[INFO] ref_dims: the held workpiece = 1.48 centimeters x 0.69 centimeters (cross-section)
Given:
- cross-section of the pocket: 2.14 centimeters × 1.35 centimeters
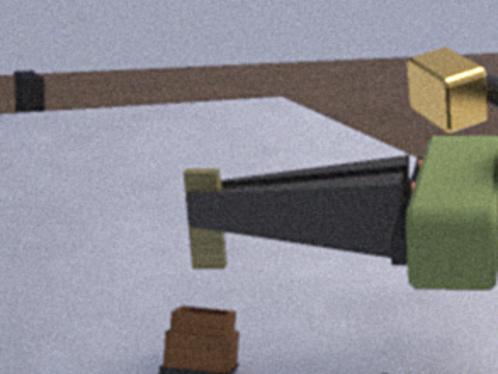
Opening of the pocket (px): (204, 311)
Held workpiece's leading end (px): (209, 266)
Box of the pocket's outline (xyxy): [178, 306, 229, 315]
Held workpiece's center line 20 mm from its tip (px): (206, 223)
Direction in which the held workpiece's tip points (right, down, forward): [0.03, 0.94, 0.33]
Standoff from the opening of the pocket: 20.0 mm
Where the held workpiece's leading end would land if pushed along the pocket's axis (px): (206, 311)
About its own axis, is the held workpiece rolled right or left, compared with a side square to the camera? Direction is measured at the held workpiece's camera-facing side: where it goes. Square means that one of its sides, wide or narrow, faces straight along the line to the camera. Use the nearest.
Left
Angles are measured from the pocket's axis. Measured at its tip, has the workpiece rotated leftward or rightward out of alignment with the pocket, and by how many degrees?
Rightward, 8.3°
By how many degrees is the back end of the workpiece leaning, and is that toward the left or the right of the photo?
8.3°, toward the left.
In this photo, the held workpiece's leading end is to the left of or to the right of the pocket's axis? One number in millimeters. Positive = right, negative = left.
1.1
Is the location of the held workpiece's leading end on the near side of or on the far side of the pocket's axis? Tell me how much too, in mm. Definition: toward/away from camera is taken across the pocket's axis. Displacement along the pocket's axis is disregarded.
Can't tell exactly from this view: probably between 15.0 mm to the near side and 2.0 mm to the far side. A closer look or another angle would help.
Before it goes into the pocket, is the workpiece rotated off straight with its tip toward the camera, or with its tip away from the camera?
It's rotated with its tip away from the camera.
